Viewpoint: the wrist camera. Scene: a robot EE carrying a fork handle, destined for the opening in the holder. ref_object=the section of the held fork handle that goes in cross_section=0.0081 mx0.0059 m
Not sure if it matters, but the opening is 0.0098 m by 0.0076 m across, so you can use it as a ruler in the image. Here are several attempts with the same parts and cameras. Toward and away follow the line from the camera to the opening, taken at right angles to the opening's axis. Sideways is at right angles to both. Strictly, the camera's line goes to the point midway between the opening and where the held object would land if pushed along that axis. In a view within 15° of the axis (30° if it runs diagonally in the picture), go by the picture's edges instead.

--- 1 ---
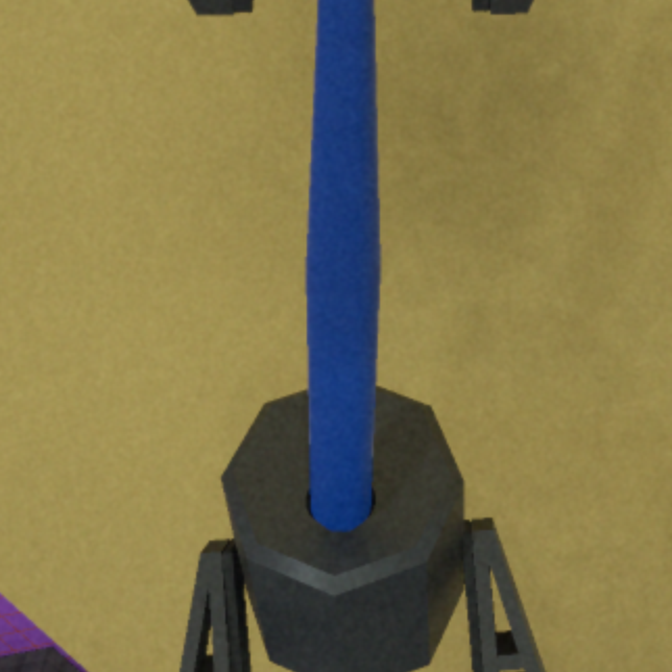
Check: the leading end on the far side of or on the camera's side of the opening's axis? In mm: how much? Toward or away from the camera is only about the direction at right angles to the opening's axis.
camera's side, 3.5 mm
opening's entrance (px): [340, 500]
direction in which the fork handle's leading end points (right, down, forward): [-0.05, 0.64, 0.77]

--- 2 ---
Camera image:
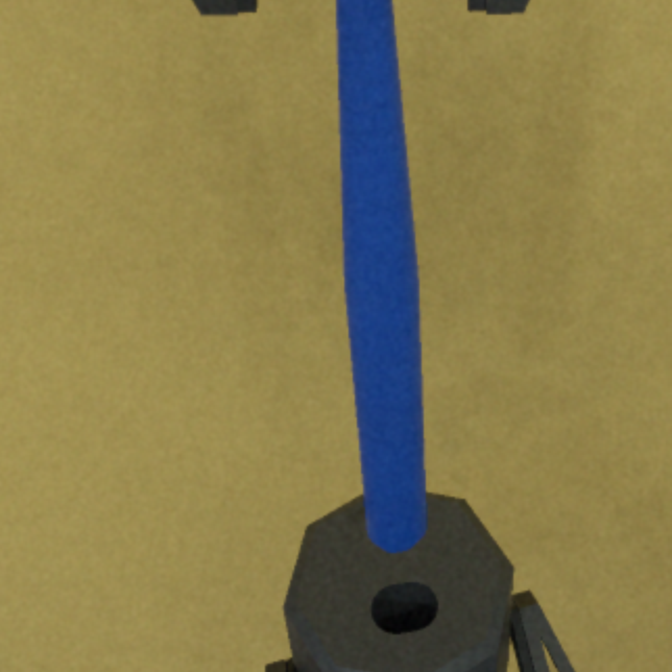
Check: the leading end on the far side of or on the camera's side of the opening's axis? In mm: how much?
far side, 0.5 mm
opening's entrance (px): [404, 607]
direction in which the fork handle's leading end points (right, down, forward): [0.01, 0.66, 0.75]

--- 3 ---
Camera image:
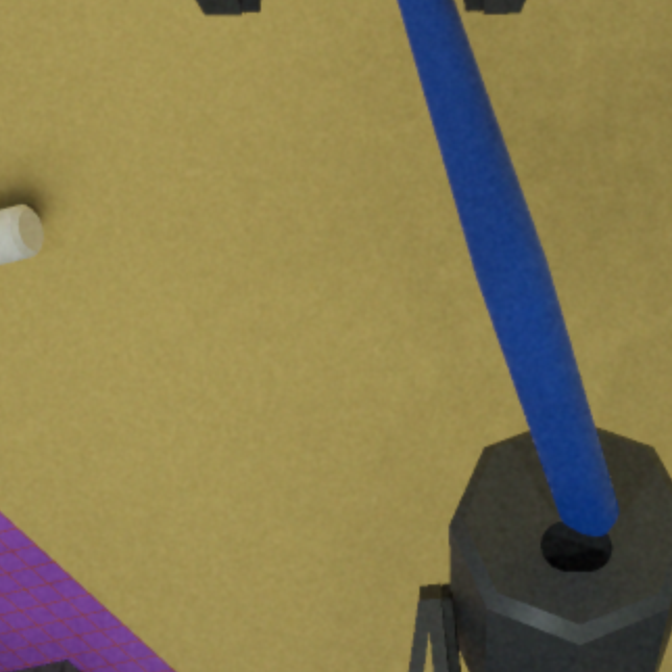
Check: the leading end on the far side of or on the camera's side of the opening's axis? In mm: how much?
far side, 1.3 mm
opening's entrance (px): [576, 546]
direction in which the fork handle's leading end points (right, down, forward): [0.22, 0.64, 0.74]

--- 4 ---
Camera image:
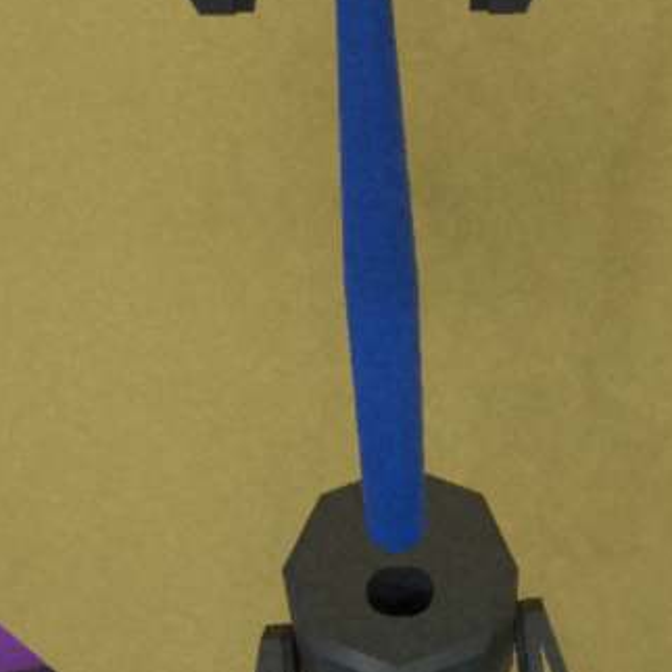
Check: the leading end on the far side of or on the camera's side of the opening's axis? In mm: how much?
0.0 mm
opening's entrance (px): [400, 591]
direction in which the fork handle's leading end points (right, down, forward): [0.01, 0.66, 0.75]

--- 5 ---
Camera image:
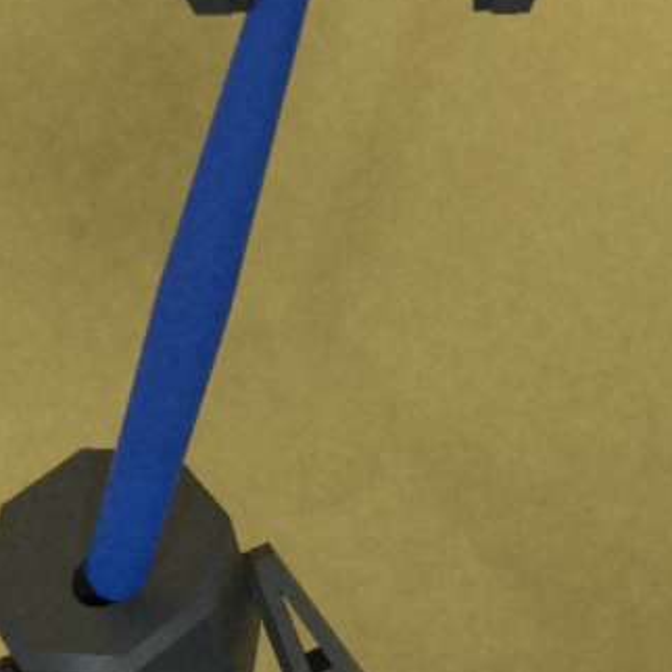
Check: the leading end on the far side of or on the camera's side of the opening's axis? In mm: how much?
camera's side, 2.1 mm
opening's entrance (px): [108, 577]
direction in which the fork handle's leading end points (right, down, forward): [-0.27, 0.70, 0.66]
